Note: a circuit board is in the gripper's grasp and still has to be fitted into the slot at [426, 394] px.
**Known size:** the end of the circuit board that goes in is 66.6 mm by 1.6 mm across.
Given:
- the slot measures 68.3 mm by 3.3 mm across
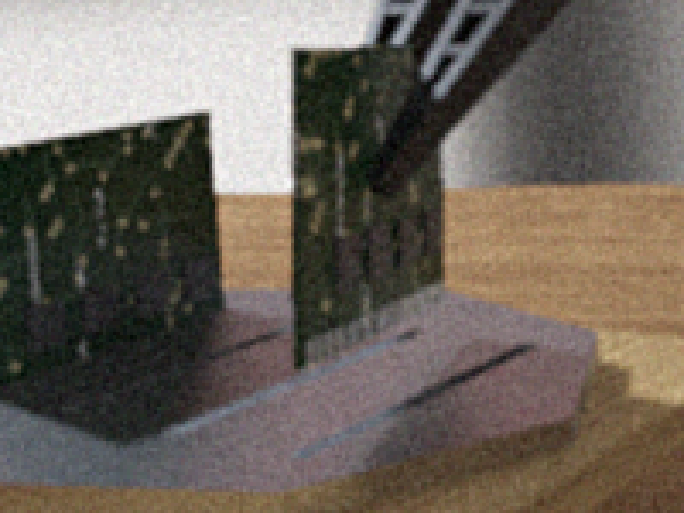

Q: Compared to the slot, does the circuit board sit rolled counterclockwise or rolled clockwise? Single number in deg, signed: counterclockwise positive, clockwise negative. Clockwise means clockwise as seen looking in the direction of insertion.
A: 15
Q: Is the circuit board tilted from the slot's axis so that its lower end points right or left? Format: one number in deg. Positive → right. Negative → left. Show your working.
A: Lower end at (377, 332)
30 mm back along its center line: (375, 153)
If it were straight, that would be at (366, 154)
The difference has a component of 9.0 px right
At about 5.99 px/mm, that's 9.0 / 5.99 = 1.5 mm
Its upper end leans asin(1.5 / 30) = 3° that way, so its lower end points left
Final answer: -3
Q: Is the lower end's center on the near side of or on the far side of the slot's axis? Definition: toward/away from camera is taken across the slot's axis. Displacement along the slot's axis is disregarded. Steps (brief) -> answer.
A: Lower end at (377, 332), slot at (426, 394)
Gap along the axis ≈ 8.7 mm
Pushed straight in, it lands at (381, 382)
Its miss has a component of 14.4 px to the far side
Scale that way ≈ 1.74 px/mm
Offset = 14.4 / 1.74 = 8.3 mm
Final answer: Far side
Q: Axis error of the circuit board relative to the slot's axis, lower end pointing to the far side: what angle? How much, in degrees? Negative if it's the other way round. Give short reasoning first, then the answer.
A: If it were straight, the circuit board would be seen about 76° from end-on
It's seen about 79° from end-on
Its upper end leans 79 - 76 = 3° to the far side, so its lower end points to the near side
Final answer: -3
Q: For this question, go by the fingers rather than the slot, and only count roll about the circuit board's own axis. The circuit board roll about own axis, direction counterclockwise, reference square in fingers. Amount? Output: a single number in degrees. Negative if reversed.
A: 21
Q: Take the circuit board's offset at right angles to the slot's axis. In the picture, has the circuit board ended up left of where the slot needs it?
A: Yes
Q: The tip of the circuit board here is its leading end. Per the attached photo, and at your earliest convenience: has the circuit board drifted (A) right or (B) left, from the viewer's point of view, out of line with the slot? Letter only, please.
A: B
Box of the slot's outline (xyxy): [287, 343, 539, 459]
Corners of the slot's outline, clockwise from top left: (287, 456), (523, 343), (539, 345), (305, 459)
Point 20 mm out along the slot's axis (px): (419, 273)
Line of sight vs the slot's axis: 73°
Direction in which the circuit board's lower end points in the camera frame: [0.01, 1.00, 0.01]
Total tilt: 5°
